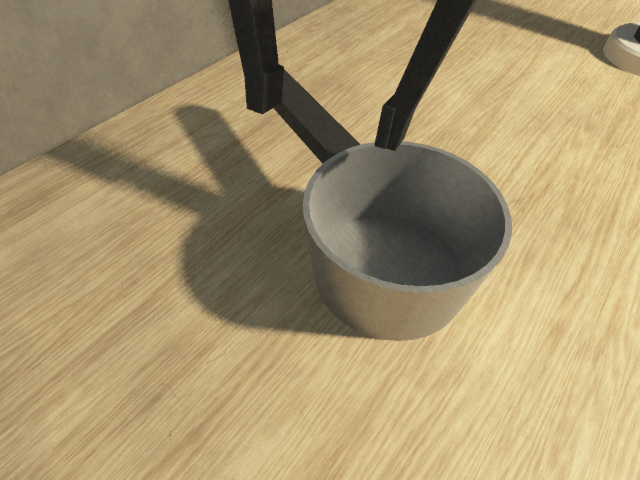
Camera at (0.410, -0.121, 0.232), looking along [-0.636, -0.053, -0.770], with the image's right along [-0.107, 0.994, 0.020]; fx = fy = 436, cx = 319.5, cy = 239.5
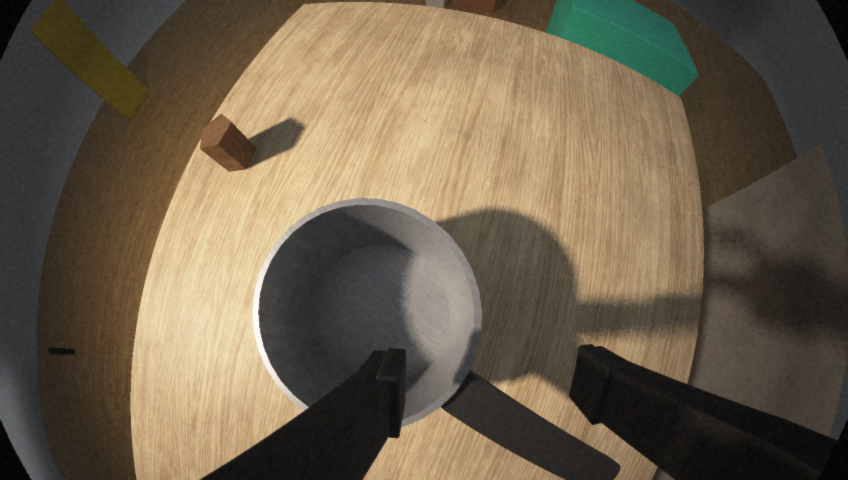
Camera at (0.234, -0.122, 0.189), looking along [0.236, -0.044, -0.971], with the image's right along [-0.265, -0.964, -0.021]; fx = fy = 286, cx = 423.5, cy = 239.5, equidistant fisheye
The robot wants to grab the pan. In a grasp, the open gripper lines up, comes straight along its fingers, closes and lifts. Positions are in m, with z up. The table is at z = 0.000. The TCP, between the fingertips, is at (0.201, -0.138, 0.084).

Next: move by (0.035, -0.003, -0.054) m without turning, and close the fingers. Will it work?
Yes.

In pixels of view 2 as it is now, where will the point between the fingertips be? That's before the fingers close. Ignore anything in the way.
(462, 295)

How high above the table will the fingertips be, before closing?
0.029 m

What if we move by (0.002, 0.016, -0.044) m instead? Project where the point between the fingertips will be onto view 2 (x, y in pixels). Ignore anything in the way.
(446, 363)

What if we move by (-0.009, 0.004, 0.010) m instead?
(497, 412)
